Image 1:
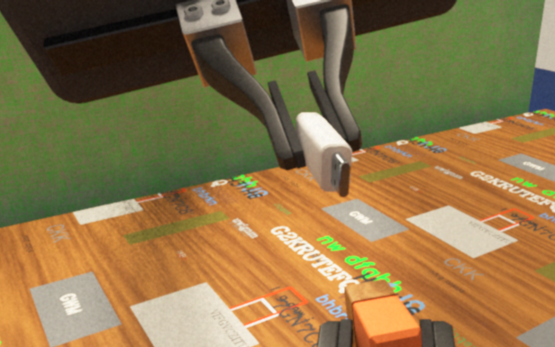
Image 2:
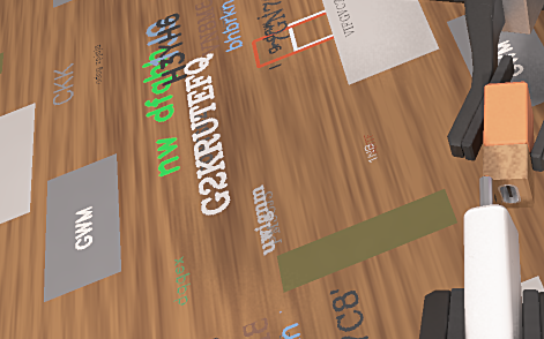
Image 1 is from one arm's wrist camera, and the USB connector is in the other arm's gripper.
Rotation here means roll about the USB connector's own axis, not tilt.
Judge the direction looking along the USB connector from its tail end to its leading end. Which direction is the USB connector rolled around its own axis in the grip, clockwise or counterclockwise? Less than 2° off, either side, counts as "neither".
Counterclockwise
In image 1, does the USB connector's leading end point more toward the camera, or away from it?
Toward
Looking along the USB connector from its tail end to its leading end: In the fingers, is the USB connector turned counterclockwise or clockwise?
Counterclockwise
